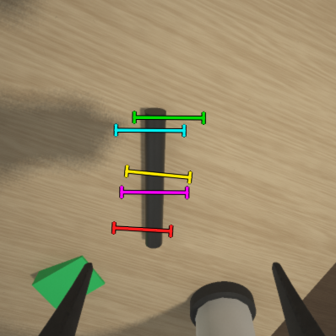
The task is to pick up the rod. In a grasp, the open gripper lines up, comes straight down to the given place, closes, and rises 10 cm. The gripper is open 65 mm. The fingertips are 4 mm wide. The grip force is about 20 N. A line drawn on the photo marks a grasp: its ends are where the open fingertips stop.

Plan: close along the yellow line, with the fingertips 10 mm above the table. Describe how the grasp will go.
It's held firmly, and lifts cleanly.
